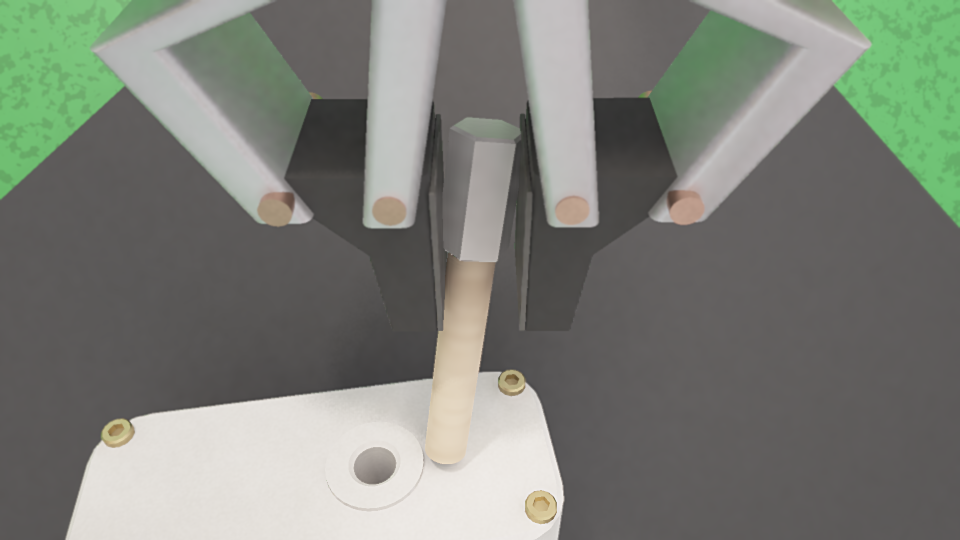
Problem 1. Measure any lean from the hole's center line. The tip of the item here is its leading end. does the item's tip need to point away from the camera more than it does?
yes
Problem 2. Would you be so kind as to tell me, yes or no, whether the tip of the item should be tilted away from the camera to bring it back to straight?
Yes
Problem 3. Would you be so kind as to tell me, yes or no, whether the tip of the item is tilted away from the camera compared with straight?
No
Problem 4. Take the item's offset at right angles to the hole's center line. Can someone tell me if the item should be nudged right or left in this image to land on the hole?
It should be nudged left.
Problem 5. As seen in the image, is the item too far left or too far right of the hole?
Too far right
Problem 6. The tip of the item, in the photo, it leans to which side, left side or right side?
left
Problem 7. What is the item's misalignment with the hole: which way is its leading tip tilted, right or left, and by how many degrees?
Left, 10 degrees
